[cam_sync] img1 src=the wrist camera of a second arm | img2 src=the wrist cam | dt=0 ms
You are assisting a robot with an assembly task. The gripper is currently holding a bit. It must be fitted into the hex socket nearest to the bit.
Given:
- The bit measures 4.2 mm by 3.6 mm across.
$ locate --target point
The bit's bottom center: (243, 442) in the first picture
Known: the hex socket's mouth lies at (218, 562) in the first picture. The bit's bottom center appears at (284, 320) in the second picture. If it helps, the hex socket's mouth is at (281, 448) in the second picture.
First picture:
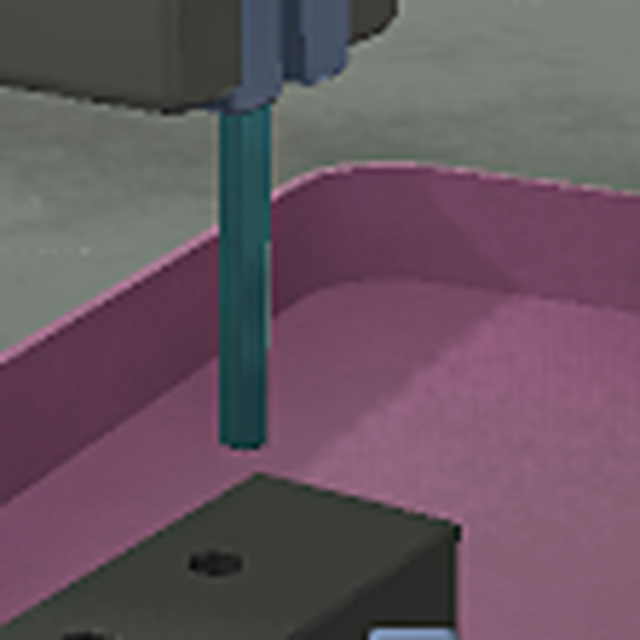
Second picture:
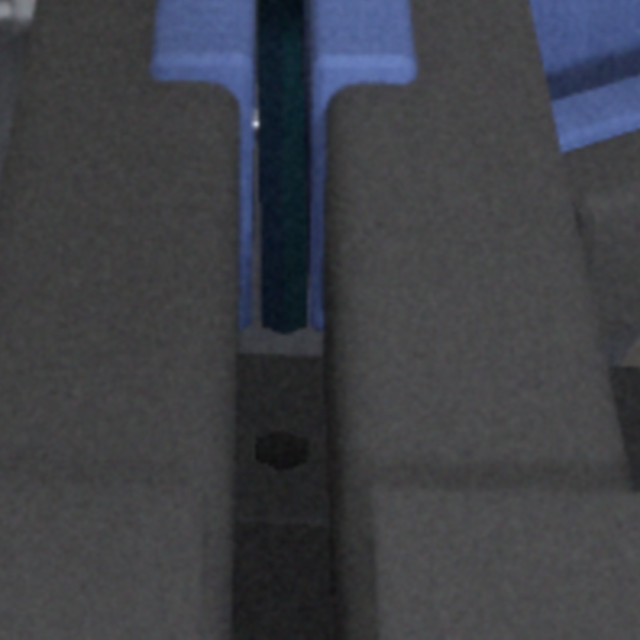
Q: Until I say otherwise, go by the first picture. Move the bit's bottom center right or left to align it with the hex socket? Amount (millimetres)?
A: Left, 2 mm
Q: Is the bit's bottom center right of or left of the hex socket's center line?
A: Right
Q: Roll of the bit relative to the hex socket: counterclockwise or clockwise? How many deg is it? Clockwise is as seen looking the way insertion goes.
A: Counterclockwise, 1.9°
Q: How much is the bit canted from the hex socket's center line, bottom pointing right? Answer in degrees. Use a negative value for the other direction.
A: -1.2
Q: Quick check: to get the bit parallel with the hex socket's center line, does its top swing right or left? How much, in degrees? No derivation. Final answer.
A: Left, 1.2°
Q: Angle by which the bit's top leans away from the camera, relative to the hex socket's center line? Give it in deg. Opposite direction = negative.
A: +0.4
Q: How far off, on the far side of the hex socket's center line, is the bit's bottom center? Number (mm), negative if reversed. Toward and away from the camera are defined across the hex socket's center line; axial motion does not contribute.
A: -1
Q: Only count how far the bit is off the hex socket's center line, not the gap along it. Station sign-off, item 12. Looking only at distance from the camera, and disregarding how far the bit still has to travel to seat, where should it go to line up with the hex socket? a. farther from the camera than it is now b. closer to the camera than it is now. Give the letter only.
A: a
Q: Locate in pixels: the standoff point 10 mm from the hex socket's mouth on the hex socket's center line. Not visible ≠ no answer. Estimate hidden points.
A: (215, 440)
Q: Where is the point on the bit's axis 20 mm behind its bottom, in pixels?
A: (244, 177)
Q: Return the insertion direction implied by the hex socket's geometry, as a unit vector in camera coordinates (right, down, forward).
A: [-0.03, 0.90, 0.43]
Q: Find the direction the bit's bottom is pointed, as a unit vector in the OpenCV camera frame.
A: [-0.05, 0.91, 0.42]
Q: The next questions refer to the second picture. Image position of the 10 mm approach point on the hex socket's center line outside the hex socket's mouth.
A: (283, 347)
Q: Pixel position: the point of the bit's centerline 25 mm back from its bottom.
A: (282, 44)
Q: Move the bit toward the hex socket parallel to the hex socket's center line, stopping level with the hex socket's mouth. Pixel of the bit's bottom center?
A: (283, 426)
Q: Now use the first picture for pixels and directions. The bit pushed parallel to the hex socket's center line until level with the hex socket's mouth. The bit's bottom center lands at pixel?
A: (246, 570)
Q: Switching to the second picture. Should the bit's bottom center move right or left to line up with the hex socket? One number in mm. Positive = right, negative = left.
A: 0
